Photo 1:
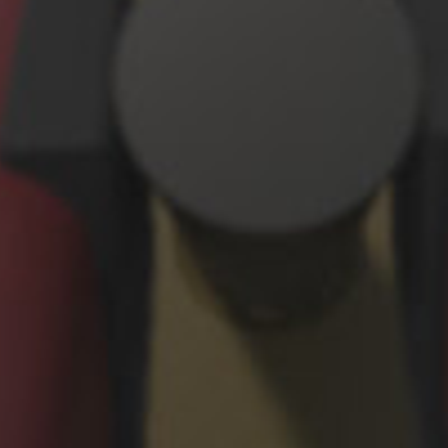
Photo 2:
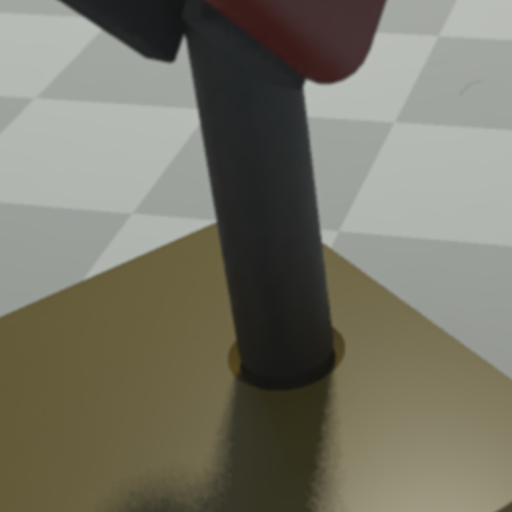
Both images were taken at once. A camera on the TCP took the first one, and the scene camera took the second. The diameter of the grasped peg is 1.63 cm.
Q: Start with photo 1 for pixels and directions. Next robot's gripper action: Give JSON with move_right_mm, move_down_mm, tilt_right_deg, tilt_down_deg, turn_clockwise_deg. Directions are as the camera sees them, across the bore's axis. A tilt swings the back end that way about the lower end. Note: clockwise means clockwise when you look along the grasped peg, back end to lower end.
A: {"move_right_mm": -0.1, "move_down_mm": 0.0, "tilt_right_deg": 0, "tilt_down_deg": 0, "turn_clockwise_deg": 0}

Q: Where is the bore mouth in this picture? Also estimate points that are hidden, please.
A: [269, 233]

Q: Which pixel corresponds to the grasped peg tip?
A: [270, 231]

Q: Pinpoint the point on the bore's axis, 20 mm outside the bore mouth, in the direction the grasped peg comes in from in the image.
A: [268, 212]

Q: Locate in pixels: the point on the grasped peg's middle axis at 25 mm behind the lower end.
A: [269, 204]

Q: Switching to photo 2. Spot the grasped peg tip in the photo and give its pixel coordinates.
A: [286, 346]

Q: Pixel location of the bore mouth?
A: [286, 352]

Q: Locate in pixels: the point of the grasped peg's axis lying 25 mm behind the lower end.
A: [268, 223]

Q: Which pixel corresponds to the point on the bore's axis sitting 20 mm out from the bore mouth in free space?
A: [272, 256]

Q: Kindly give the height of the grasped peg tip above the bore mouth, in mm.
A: 1 mm

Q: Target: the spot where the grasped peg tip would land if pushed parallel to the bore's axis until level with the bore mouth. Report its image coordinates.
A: [287, 352]

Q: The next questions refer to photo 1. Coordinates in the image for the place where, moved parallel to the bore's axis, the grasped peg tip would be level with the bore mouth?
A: [270, 232]
